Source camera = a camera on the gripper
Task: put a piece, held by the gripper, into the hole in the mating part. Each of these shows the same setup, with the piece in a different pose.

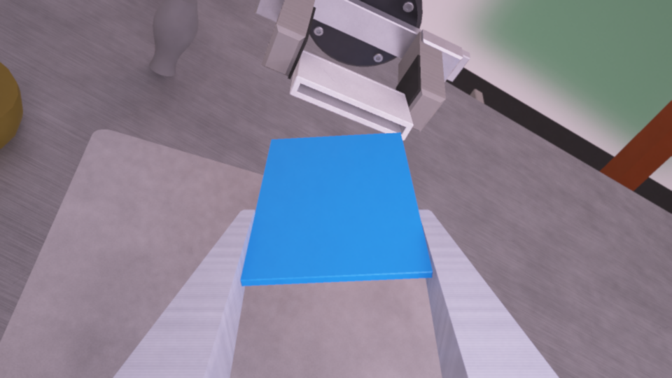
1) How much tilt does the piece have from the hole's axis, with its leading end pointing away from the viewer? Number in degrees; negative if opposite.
0.0

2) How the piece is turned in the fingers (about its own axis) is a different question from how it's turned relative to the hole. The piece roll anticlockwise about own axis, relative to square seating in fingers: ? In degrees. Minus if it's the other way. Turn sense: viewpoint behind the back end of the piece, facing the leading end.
3.6

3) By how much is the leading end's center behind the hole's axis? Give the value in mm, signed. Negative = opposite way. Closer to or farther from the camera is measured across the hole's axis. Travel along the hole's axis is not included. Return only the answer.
-3.1

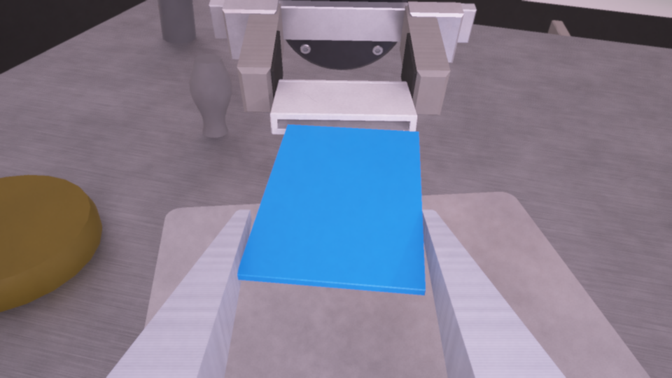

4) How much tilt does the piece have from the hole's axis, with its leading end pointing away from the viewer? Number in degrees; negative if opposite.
-4.5

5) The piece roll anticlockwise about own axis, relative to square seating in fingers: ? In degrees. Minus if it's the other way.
0.3

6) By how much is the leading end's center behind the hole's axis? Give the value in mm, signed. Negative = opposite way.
-0.3

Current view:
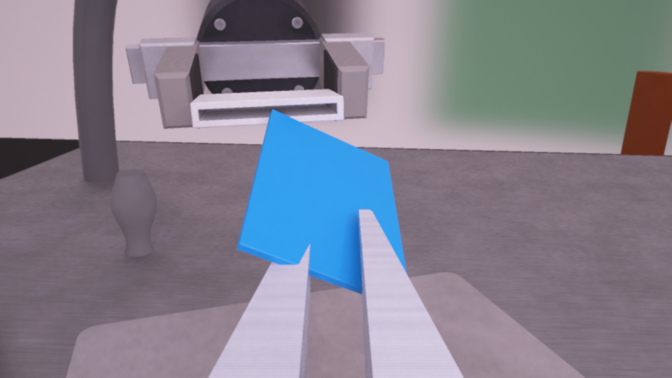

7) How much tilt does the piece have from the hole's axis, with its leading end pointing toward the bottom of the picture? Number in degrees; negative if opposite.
-19.0

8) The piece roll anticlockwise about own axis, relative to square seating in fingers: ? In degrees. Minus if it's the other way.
-27.3

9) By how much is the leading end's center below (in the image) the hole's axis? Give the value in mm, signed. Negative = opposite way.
9.2

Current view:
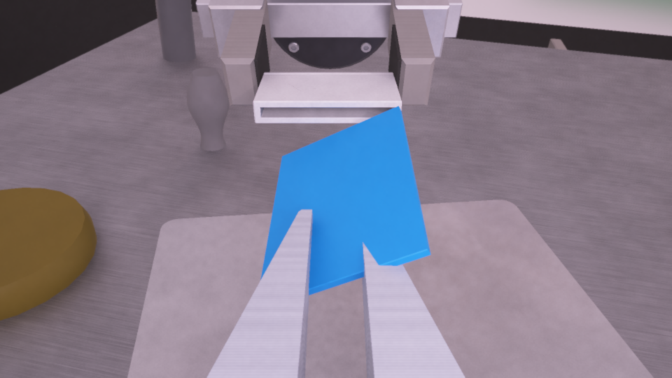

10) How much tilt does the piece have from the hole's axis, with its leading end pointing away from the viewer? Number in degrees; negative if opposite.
-5.2

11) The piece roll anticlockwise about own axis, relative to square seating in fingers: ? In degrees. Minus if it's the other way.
26.9

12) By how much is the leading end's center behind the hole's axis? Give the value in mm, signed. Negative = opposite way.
5.8
